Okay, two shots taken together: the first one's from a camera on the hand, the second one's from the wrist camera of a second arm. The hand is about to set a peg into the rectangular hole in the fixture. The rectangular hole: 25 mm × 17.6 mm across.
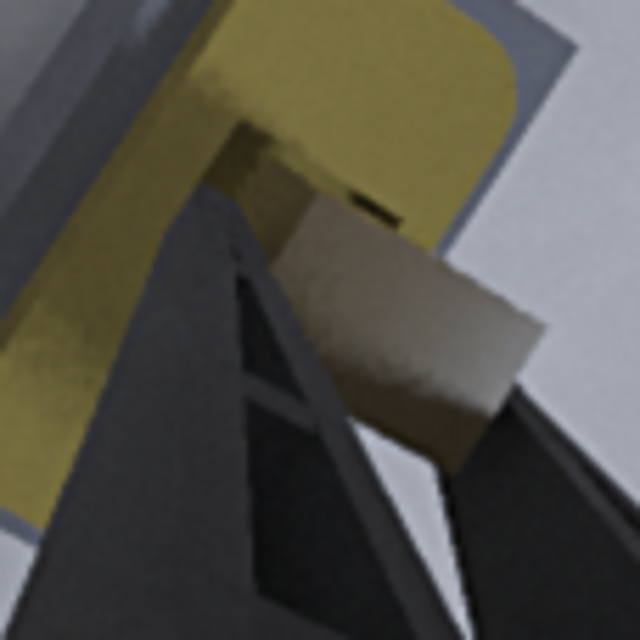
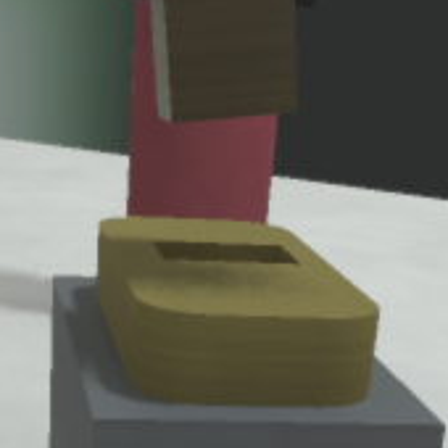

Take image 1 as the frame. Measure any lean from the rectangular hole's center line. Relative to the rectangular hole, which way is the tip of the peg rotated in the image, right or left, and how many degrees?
Right, 6 degrees
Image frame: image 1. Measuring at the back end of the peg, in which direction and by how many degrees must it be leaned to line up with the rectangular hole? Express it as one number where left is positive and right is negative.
-6°
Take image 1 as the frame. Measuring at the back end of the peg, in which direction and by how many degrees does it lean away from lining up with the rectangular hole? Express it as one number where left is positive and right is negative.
+6°
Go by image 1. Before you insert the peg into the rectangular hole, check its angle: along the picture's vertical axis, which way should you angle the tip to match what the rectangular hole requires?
Up
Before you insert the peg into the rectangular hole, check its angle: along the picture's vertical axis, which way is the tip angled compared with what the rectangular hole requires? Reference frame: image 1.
Down
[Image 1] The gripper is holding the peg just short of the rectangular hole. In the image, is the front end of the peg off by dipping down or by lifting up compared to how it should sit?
down
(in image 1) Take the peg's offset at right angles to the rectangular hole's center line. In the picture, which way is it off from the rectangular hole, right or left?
left
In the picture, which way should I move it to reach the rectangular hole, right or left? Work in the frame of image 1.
right
